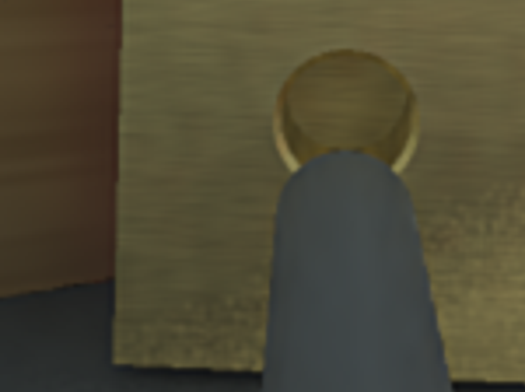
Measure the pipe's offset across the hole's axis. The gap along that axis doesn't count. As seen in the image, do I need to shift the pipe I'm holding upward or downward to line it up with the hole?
upward
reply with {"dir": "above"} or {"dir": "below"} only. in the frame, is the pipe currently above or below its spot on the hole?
{"dir": "below"}
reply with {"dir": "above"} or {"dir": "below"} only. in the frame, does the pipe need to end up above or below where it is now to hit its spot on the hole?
{"dir": "above"}
